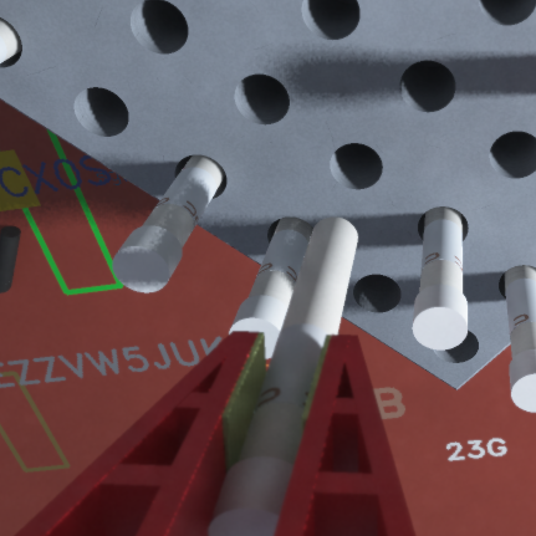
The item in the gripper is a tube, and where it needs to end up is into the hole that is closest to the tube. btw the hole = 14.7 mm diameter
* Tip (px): [335, 234]
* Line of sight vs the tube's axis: 35°
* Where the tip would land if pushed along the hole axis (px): [353, 169]
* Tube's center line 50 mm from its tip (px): [291, 398]
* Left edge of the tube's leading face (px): [315, 229]
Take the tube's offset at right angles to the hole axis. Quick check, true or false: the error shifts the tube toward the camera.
False
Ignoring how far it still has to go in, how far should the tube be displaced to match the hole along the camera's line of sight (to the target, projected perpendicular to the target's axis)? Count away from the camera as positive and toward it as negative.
-1.1 mm
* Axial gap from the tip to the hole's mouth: 31.6 mm
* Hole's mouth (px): [356, 166]
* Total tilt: 0°
